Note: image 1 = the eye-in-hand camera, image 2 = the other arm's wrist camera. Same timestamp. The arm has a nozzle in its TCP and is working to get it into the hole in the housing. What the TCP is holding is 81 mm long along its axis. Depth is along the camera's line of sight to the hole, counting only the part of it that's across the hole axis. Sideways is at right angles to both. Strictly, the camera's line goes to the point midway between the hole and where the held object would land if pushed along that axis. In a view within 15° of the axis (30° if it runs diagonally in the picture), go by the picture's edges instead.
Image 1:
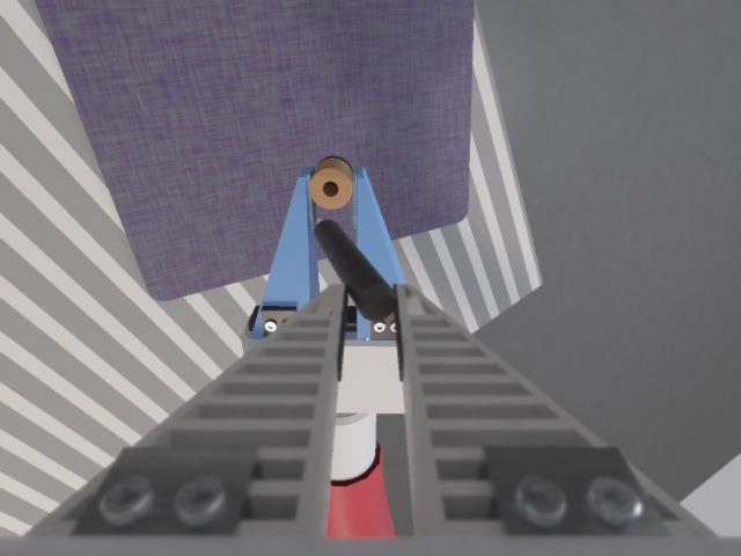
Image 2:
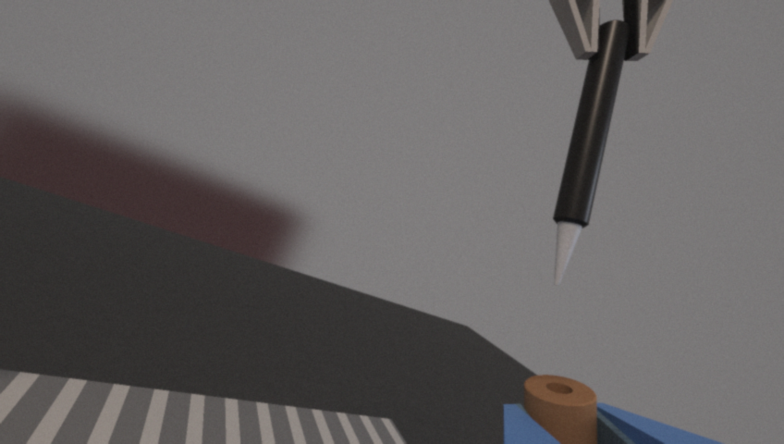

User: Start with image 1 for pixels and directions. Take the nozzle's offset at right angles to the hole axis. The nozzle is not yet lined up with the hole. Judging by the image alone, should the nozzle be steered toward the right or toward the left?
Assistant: Toward the right

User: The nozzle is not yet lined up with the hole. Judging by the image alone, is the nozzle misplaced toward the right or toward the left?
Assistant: Toward the left

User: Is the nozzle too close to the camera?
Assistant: No.

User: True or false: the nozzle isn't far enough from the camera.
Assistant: False

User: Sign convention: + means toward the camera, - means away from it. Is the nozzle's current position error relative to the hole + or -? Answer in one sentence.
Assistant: The error is -.

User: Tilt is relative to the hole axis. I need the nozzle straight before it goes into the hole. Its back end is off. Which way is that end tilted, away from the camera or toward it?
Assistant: Toward the camera.

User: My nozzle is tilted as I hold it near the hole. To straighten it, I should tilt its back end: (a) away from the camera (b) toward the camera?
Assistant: a

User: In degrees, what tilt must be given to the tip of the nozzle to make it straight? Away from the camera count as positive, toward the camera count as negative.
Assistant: -11°

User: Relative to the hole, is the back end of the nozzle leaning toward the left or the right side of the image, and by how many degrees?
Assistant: Toward the right side, 13 degrees

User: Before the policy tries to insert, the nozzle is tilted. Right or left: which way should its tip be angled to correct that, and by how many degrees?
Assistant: Right, 13 degrees
